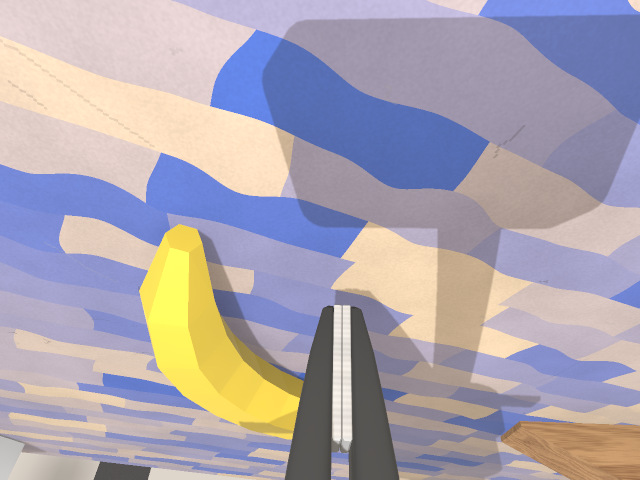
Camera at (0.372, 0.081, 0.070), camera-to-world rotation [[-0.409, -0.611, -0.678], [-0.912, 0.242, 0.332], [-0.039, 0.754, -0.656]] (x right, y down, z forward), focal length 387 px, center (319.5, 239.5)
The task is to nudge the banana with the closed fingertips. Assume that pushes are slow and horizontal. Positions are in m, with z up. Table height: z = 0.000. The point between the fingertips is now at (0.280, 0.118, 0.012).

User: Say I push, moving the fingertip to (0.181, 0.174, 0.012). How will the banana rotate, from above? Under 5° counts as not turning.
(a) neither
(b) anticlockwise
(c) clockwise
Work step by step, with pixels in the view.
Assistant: The push goes from (341, 314) to (310, 427).
In the view, it goes mostly down.
The center of mass is at (251, 378).
The push's line passes right of the center of mass.
Pushing down, right of the center of mass, turns it clockwise.
Answer: c
